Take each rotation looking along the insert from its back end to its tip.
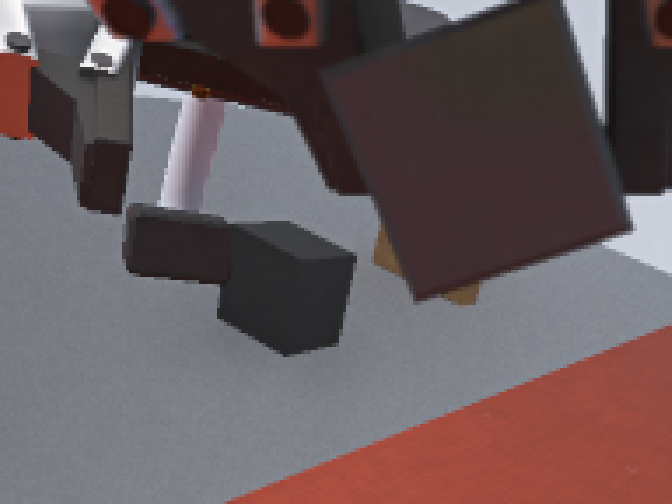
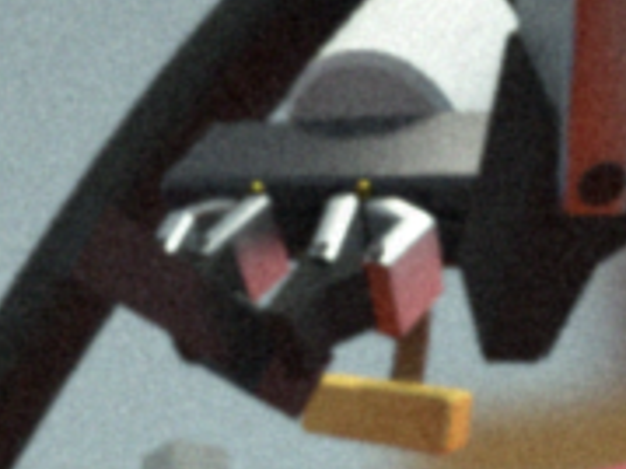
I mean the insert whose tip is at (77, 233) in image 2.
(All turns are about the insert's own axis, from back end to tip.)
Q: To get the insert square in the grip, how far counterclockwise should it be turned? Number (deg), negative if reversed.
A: -19
